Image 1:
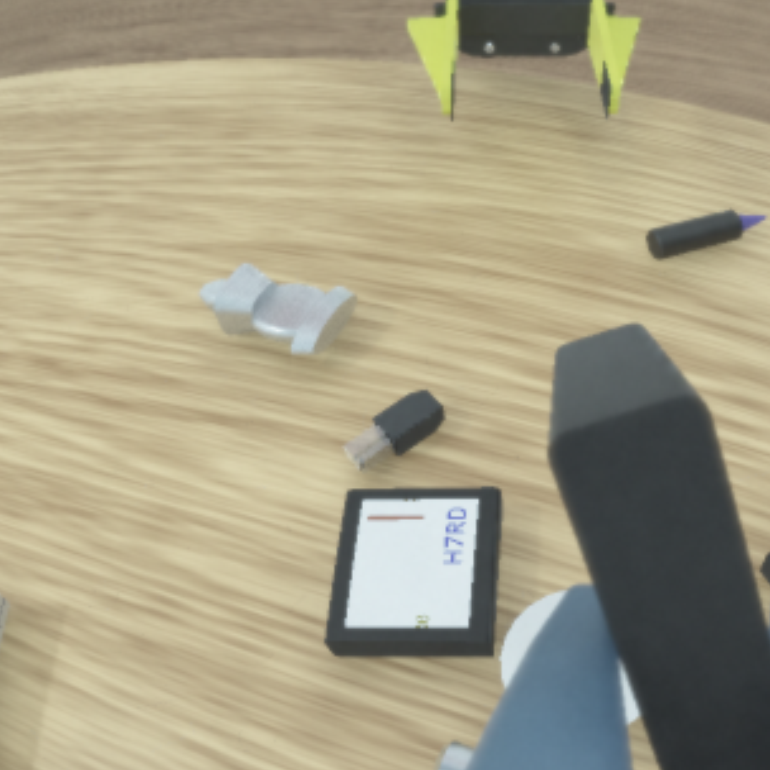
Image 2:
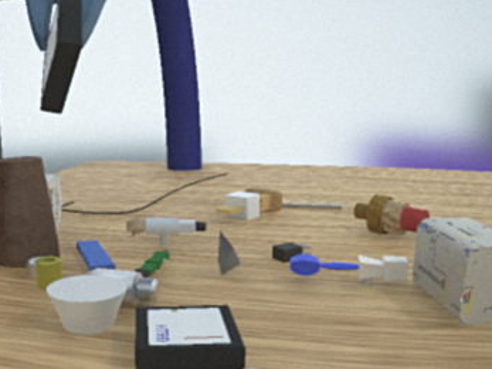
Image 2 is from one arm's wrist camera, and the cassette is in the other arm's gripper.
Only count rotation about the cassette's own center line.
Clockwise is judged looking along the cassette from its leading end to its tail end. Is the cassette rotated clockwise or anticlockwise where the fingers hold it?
Clockwise
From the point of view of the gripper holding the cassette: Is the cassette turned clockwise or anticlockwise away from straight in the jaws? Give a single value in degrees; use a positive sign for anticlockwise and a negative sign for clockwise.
17
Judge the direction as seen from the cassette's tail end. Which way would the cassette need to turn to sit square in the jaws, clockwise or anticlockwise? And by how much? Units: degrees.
17° clockwise
